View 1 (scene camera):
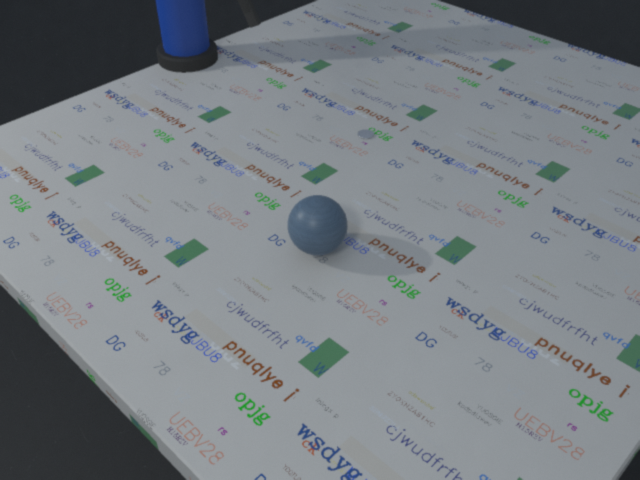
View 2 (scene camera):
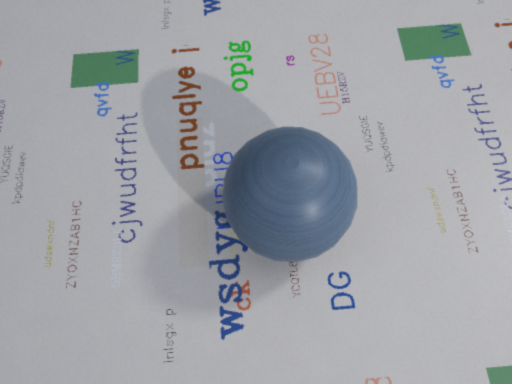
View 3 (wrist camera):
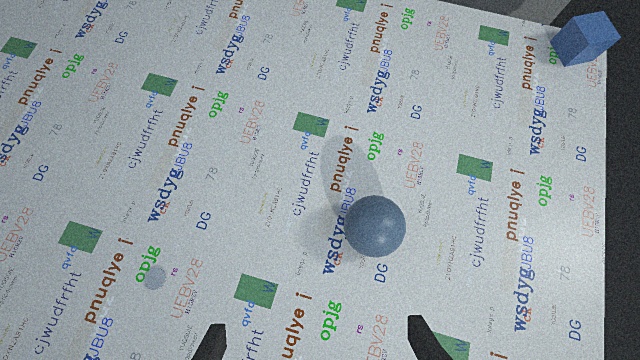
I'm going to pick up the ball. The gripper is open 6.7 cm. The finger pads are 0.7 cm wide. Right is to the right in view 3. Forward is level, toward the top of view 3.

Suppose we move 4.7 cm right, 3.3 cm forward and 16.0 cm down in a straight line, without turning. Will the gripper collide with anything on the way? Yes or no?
No
